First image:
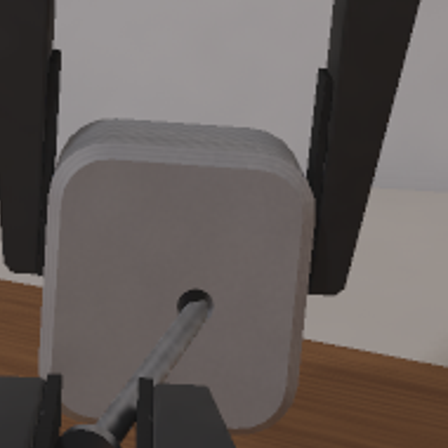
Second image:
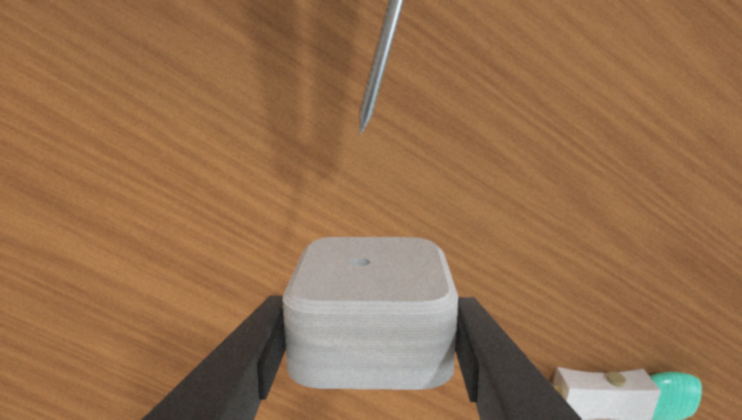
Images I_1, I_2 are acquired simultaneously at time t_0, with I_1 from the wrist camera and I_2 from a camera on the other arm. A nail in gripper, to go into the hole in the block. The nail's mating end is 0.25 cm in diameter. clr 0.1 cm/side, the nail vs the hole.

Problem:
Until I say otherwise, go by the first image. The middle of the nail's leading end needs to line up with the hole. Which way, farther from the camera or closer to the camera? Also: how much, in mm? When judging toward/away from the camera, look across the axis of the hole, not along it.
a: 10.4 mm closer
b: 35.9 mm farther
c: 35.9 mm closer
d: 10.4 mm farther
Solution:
d
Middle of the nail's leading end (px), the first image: (204, 302)
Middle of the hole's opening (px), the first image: (195, 306)
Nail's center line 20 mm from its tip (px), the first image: (150, 376)
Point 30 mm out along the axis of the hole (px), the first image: (205, 406)
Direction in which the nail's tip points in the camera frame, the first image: [0.30, -0.20, 0.93]
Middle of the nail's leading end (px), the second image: (360, 134)
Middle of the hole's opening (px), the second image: (359, 261)
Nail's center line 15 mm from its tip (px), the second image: (384, 46)
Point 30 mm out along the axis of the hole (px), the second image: (357, 117)
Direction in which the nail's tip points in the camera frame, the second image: [-0.27, 0.92, 0.27]
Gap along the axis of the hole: 28.1 mm
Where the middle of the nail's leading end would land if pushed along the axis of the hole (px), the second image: (361, 282)
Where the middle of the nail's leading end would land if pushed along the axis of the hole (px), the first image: (195, 225)
